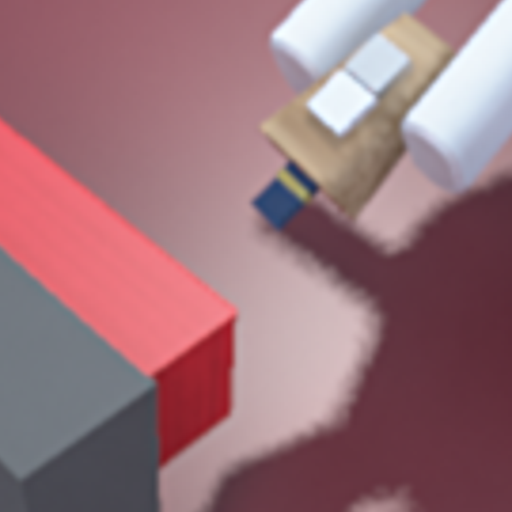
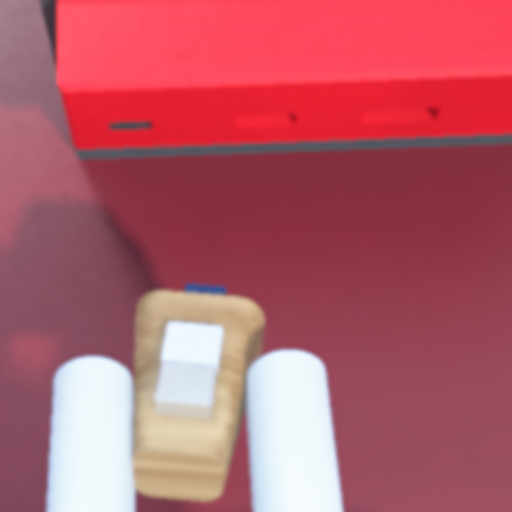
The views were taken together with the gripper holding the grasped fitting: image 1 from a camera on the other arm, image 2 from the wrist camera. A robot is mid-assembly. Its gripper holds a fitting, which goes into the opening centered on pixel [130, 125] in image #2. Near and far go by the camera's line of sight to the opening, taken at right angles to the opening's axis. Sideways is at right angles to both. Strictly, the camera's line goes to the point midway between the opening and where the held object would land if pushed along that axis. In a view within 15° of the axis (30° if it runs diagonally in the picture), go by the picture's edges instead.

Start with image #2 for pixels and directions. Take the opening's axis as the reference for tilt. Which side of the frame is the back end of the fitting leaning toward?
Left
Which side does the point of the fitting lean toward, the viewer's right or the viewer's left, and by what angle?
The viewer's right, 8°
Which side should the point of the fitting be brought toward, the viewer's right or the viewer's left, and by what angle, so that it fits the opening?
The viewer's left, 8°
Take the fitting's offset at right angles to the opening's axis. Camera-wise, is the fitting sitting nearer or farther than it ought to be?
farther
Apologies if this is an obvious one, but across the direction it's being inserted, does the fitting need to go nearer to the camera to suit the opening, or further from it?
nearer
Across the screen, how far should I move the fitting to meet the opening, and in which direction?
9.2 mm to the left
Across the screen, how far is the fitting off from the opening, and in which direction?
9.2 mm to the right
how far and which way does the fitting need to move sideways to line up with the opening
9.2 mm left
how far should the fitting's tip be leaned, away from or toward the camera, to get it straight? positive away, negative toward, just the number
-32°
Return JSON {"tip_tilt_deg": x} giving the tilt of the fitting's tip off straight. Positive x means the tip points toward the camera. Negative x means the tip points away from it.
{"tip_tilt_deg": -32}
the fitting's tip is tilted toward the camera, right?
no
